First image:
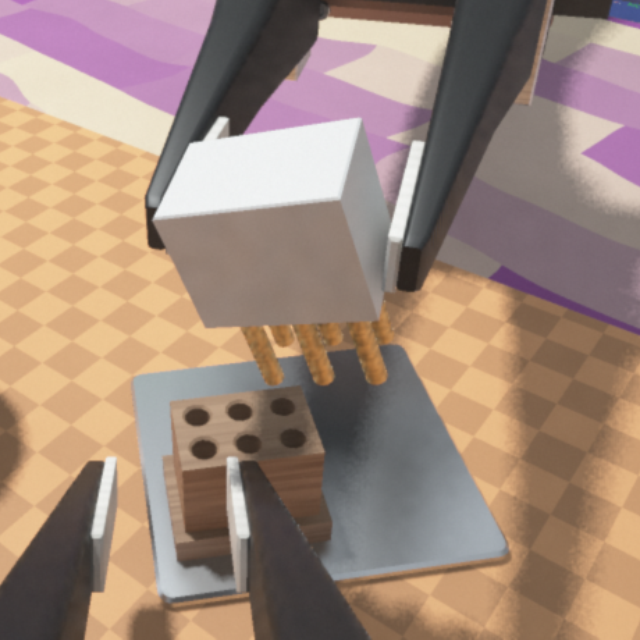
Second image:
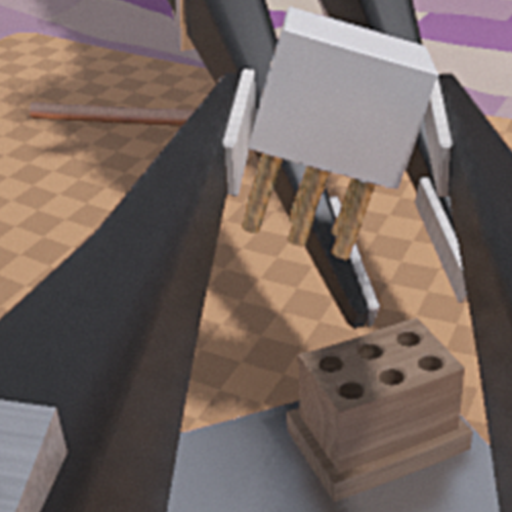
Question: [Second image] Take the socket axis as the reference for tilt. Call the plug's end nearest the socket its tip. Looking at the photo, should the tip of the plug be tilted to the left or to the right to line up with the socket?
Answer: To the right.

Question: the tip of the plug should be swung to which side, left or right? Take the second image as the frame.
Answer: right

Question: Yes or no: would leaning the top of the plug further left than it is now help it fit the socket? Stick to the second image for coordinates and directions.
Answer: yes

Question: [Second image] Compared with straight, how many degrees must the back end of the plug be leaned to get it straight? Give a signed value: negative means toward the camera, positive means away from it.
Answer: -9°

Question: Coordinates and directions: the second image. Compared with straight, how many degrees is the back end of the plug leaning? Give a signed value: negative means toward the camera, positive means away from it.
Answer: +9°

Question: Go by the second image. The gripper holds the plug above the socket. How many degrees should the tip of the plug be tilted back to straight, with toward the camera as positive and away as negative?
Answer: -9°

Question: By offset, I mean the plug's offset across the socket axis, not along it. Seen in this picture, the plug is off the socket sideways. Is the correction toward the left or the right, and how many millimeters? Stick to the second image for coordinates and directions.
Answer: Toward the right, 15 mm

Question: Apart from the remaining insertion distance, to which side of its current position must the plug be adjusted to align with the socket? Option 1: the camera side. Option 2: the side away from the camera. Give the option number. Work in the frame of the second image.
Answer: 1

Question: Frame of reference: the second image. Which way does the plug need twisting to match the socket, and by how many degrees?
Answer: Counterclockwise, 26°

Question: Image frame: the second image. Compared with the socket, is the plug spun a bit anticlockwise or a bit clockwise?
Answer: clockwise
